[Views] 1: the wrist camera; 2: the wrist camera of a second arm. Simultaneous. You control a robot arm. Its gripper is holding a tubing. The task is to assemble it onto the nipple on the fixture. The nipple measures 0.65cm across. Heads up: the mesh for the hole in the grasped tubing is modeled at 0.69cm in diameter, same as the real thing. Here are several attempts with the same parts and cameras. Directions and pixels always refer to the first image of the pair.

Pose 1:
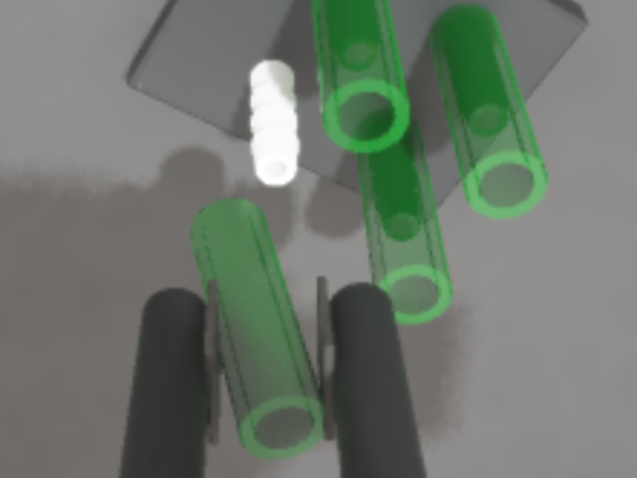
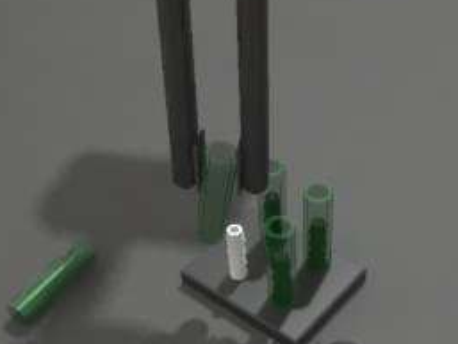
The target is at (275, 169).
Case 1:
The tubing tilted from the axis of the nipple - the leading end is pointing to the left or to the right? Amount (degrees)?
left, 10.3°

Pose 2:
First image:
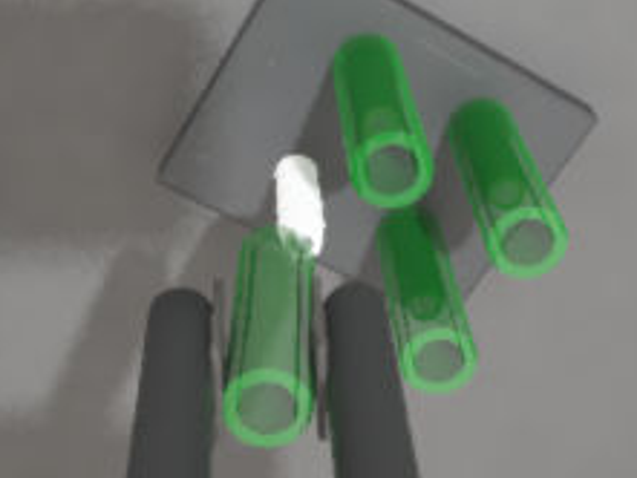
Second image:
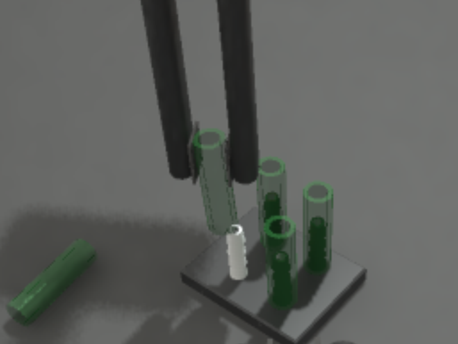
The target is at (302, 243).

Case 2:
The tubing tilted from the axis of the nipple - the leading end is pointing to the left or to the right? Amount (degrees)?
right, 2.6°

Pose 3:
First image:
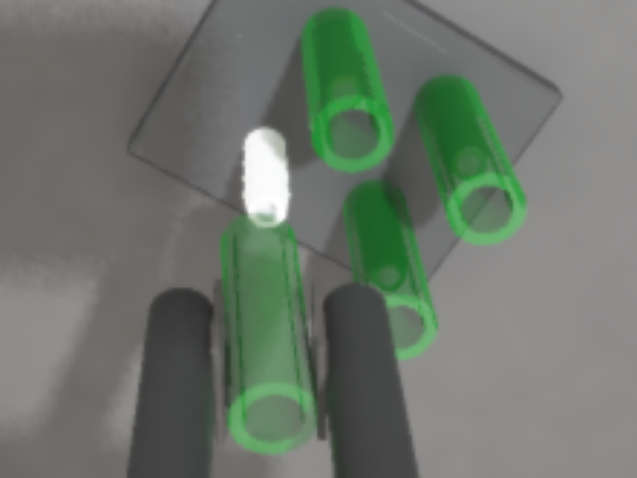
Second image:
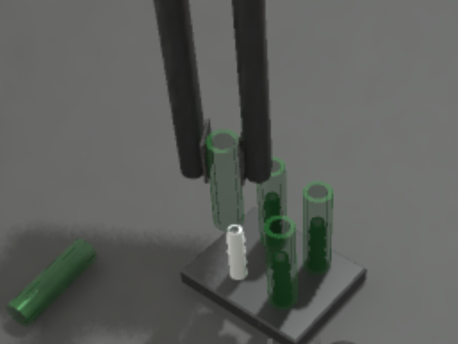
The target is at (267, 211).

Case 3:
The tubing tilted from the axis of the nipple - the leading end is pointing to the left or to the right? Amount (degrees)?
left, 2.2°

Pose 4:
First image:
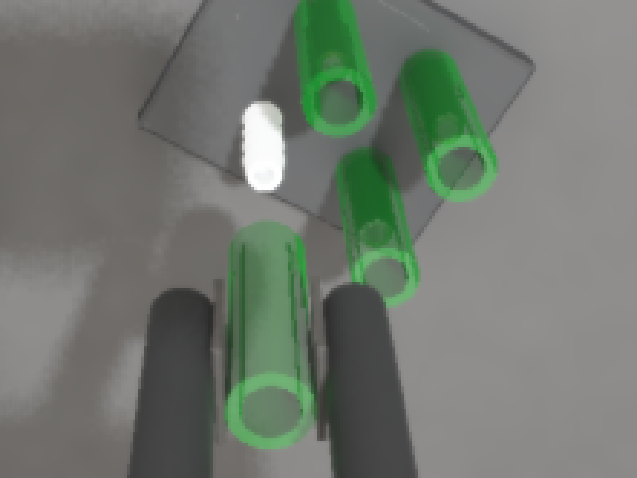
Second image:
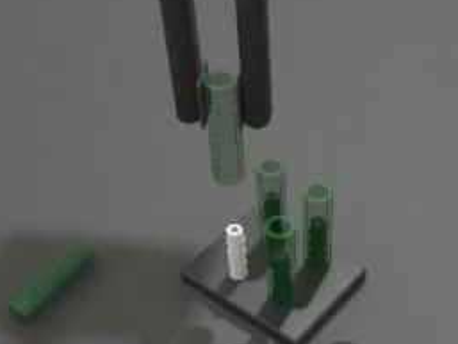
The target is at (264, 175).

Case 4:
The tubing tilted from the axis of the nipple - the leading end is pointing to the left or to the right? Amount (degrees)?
0.0°

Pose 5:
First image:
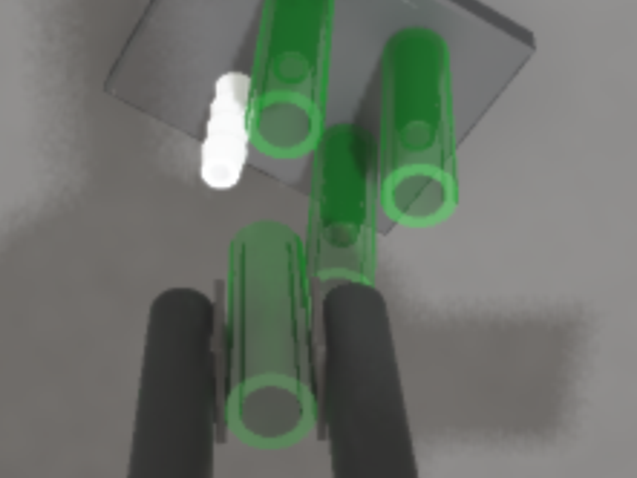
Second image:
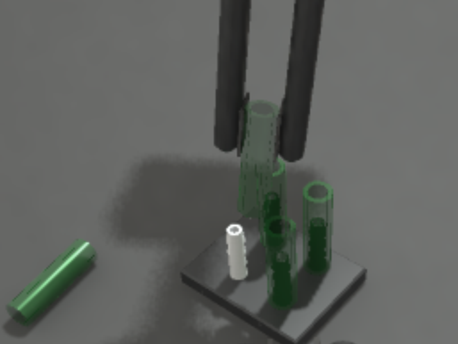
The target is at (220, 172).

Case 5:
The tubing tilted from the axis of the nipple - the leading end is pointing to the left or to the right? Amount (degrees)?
left, 3.8°

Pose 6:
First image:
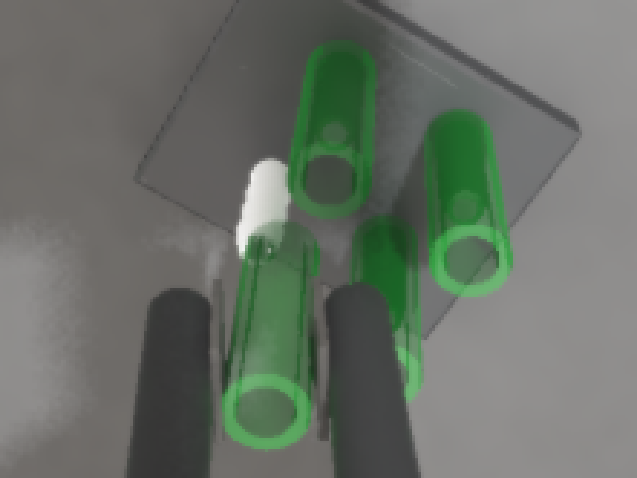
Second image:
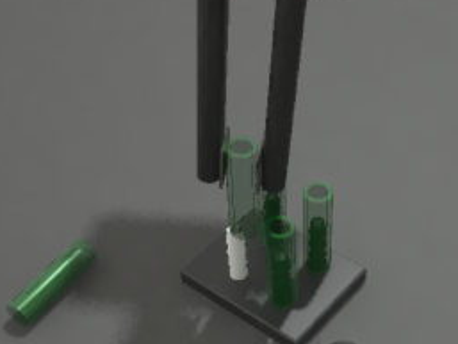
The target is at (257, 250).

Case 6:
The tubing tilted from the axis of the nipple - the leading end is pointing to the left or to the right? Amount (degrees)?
left, 1.6°
